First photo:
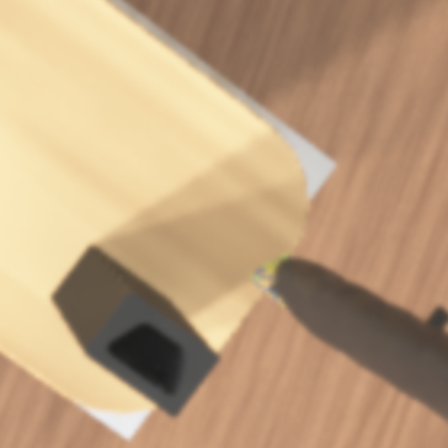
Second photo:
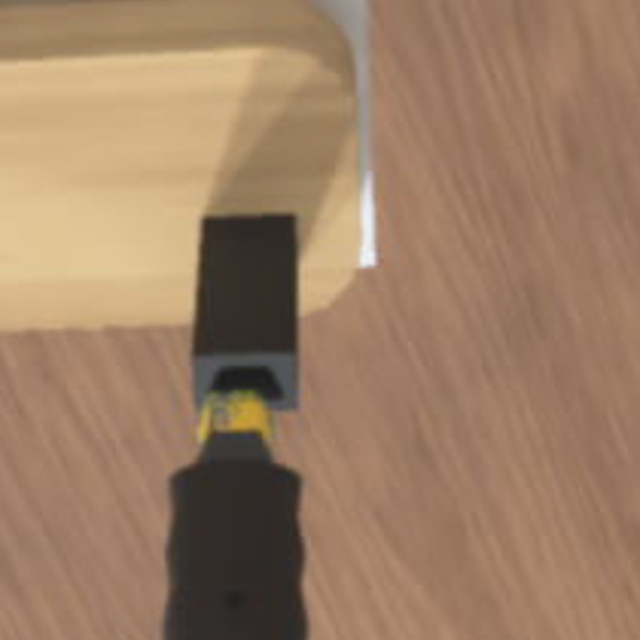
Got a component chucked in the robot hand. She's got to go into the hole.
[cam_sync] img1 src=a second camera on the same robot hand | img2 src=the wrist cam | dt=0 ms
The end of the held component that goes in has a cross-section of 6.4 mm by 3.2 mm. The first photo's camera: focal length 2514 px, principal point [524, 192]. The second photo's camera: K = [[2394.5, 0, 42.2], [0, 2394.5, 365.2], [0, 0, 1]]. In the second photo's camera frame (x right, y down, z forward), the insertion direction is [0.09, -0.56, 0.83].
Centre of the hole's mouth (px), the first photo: [152, 355]
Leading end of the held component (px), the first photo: [292, 285]
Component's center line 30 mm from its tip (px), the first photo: [411, 355]
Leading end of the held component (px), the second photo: [234, 407]
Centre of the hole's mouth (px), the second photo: [245, 383]
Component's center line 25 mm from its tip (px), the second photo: [235, 586]
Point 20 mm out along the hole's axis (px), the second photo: [240, 515]
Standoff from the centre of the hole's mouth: 21.0 mm
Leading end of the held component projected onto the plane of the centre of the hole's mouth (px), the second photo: [239, 274]
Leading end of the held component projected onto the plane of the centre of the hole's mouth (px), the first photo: [241, 242]
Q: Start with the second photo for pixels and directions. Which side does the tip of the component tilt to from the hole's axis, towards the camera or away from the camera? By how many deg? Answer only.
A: Away, 3°
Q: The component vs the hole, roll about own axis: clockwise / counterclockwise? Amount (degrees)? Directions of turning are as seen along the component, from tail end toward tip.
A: Clockwise, 2°
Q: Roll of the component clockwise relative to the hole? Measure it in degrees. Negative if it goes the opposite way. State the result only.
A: 2
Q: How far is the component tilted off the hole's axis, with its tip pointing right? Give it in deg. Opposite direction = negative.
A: -1
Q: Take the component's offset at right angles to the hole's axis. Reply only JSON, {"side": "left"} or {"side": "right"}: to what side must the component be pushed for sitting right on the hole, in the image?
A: {"side": "right"}
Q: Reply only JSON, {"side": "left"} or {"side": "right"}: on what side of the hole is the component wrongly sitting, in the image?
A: {"side": "left"}
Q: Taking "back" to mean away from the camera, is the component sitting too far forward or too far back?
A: too far forward
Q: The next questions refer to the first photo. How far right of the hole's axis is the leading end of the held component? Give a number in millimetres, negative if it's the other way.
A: 7.6
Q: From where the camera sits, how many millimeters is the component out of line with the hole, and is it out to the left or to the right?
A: 7.6 mm, to the right
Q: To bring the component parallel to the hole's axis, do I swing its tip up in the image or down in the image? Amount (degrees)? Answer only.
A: Up, 1°
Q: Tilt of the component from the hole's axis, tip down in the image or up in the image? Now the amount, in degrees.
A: Down, 1°
